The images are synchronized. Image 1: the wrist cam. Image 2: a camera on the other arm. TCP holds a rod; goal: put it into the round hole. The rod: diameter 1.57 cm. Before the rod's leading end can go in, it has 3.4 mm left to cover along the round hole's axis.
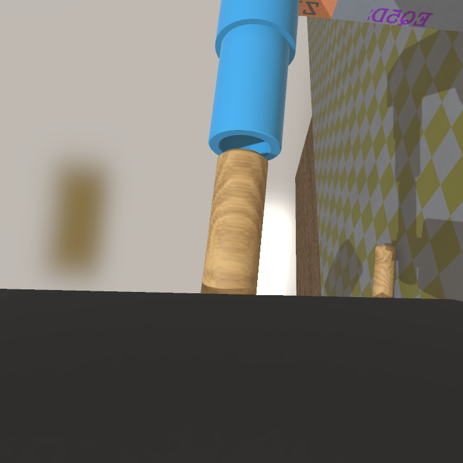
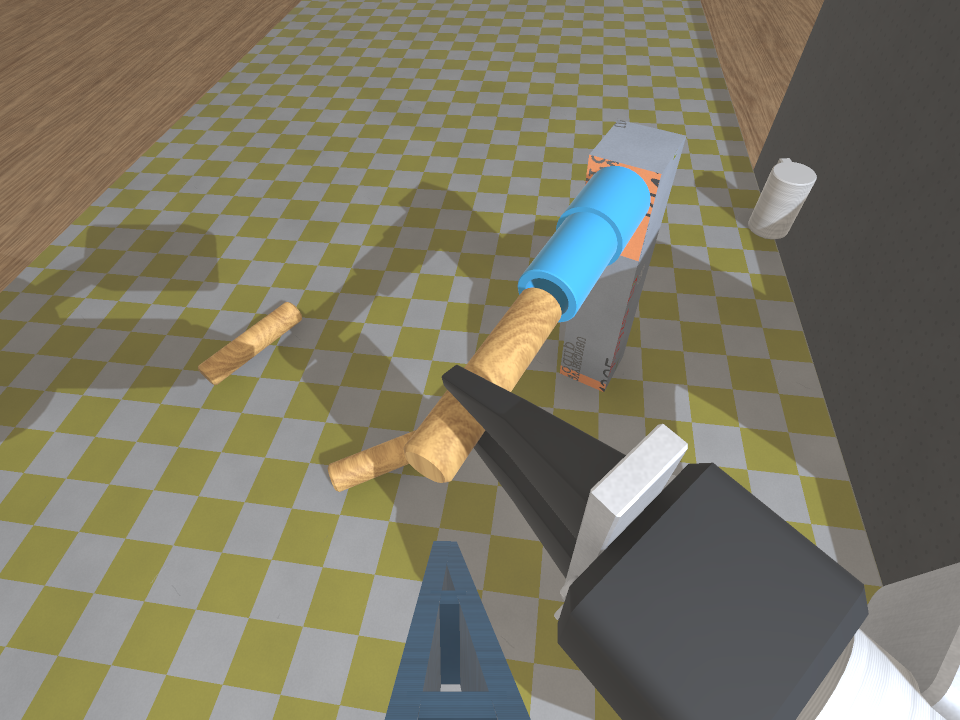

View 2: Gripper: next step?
It's lined up and straight, so slide it straight in.
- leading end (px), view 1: [243, 158]
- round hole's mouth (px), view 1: [244, 148]
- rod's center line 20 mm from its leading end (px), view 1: [236, 220]
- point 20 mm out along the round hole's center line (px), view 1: [238, 209]
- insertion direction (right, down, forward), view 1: [0.11, -0.97, 0.24]
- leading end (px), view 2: [542, 303]
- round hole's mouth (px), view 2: [546, 297]
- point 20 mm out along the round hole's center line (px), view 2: [518, 336]
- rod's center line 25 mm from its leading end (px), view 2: [505, 354]
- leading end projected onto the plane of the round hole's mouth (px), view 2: [546, 297]
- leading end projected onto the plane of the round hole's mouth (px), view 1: [244, 147]
